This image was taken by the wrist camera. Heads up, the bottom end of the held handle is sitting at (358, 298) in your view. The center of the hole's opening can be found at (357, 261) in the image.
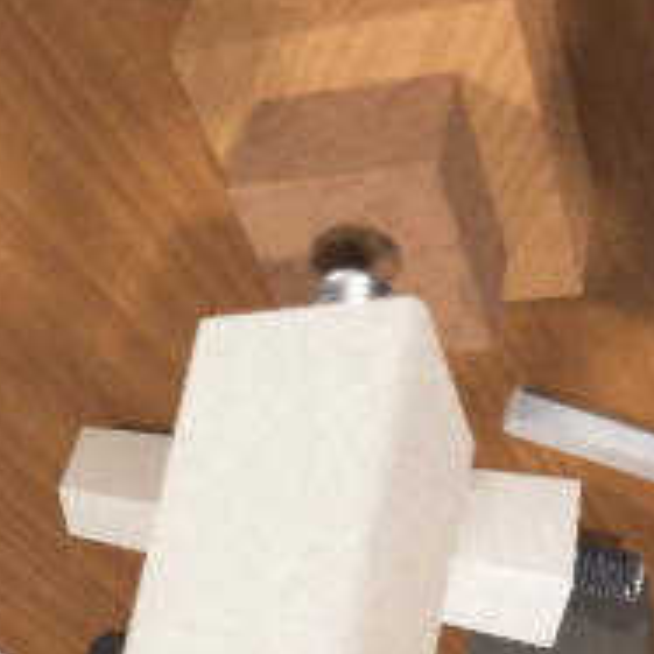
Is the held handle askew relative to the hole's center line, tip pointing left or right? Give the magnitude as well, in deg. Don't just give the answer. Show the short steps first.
Tip at (358, 298)
30 mm back along its center line: (316, 505)
If it were straight, that would be at (308, 509)
The difference has a component of 6.2 px right
At about 9.84 px/mm, that's 6.2 / 9.84 = 0.6 mm
Its tail end leans asin(0.6 / 30) = 1° that way, so its tip points left
Final answer: left, 1°
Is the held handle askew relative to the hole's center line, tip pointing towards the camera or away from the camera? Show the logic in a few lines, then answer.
If it were straight, the held handle would be seen about 47° from end-on
It's seen about 45° from end-on
Its tail end leans 47 - 45 = 2° towards the camera, so its tip points away from the camera
Final answer: away
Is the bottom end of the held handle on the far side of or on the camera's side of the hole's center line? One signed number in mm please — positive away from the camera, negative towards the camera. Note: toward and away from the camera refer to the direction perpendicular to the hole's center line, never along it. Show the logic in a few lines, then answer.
Tip at (358, 298), hole at (357, 261)
Gap along the axis ≈ 10.8 mm
Pushed straight in, it lands at (374, 235)
Its miss has a component of 29.9 px towards the camera
Scale that way ≈ 5.83 px/mm
Offset = 29.9 / 5.83 = 5.1 mm
Final answer: -5.1
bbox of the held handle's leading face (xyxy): [318, 268, 399, 327]
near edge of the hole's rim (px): (364, 230)
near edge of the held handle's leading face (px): (366, 269)
